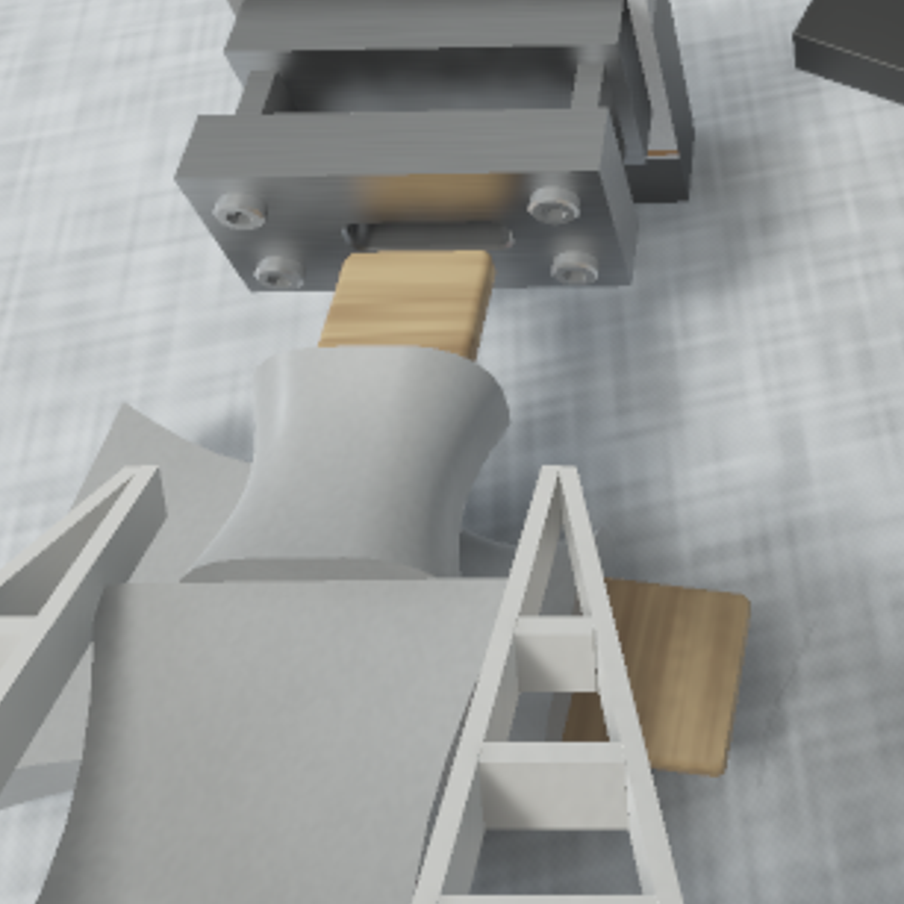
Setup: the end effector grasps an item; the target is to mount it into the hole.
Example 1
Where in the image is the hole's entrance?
[428, 237]
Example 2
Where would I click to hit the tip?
[422, 261]
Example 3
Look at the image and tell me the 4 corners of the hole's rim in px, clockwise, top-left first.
[340, 225], [503, 222], [513, 248], [354, 251]
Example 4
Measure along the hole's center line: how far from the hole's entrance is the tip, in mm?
2.9 mm
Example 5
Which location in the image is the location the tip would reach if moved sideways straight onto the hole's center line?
[422, 261]
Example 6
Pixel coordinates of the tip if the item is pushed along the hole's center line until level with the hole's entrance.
[427, 237]
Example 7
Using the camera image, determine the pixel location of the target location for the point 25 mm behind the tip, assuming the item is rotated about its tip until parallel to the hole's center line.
[365, 501]
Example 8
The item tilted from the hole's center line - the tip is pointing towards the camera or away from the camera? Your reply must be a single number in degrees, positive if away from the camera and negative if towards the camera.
6
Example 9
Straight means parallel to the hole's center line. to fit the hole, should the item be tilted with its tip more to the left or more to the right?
left
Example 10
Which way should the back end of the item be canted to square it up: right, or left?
It should be canted right.
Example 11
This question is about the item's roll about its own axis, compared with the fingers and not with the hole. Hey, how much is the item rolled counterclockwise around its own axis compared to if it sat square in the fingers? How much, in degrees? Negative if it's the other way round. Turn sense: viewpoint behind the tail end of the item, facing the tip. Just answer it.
2
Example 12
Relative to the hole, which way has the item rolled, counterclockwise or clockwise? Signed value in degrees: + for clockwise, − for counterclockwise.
0
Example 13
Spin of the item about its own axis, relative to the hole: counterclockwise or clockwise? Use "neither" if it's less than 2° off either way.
neither
